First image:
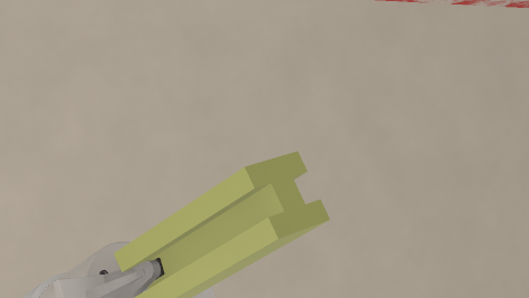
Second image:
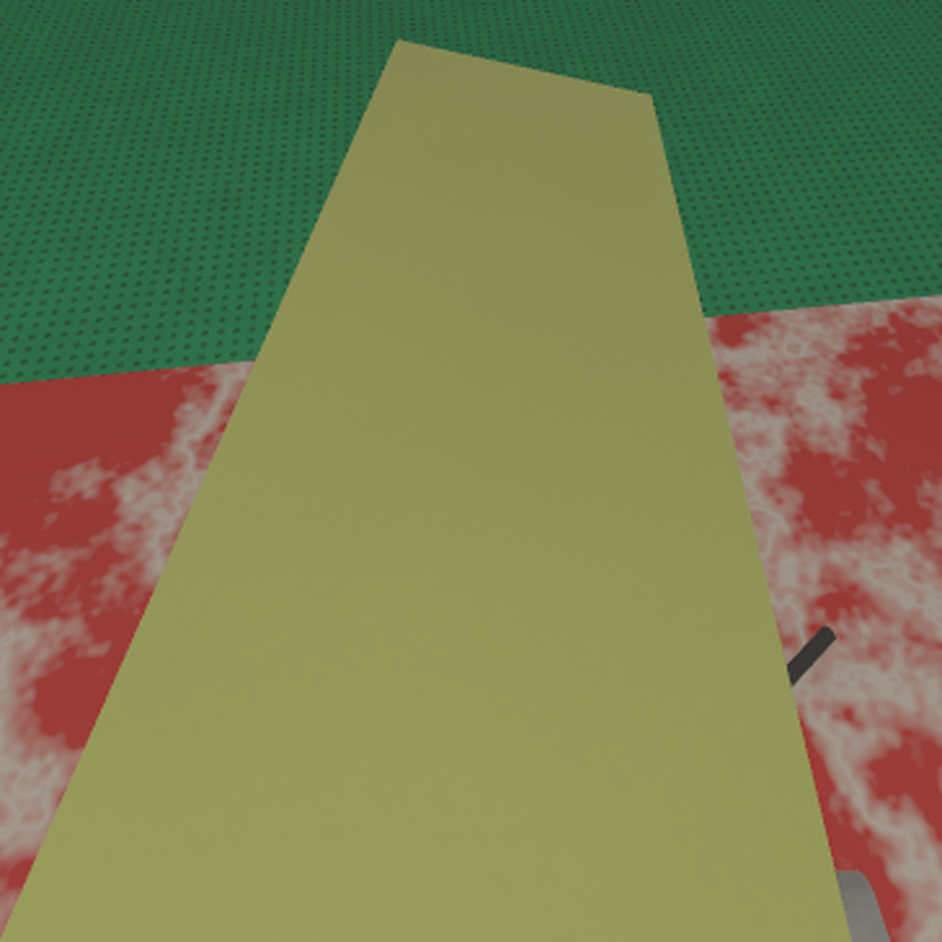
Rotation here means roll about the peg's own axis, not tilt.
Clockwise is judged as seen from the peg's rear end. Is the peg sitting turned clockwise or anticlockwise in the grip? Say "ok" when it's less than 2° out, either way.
clockwise

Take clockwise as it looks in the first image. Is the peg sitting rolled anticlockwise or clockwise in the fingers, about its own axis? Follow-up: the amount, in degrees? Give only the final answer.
11.4° anticlockwise

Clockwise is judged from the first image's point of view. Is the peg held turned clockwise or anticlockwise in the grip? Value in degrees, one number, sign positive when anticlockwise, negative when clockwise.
11.4
